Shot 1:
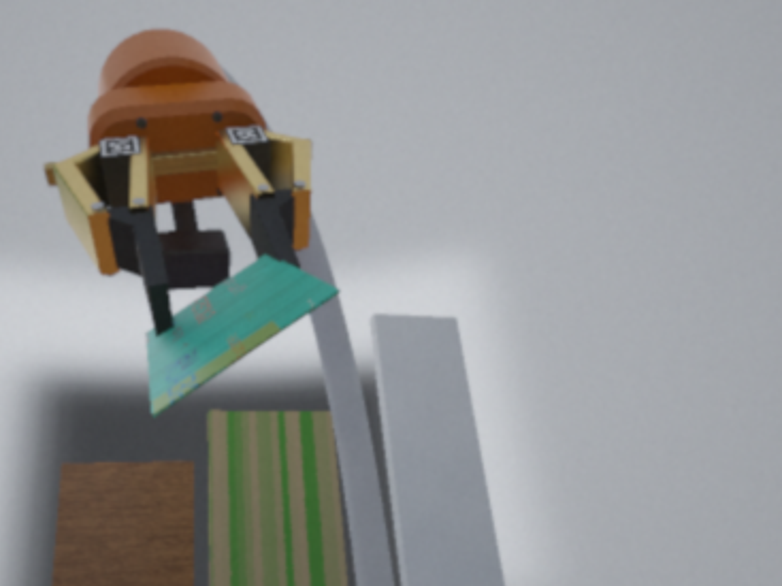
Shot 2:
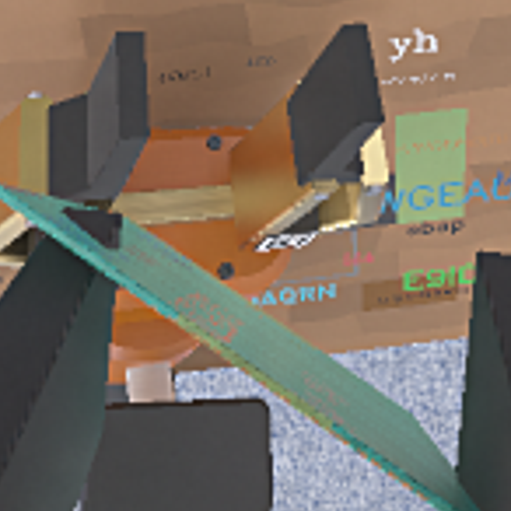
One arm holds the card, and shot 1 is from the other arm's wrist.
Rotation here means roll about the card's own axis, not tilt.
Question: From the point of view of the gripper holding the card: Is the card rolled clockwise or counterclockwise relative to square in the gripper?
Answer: clockwise
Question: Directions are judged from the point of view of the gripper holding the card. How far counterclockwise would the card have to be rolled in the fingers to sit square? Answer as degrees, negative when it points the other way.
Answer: +25.4
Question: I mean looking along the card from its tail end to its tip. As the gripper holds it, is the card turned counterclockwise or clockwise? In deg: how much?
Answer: clockwise, 25.4 degrees
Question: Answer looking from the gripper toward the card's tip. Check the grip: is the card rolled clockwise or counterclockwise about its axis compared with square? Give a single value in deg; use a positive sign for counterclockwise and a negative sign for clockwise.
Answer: -25.4
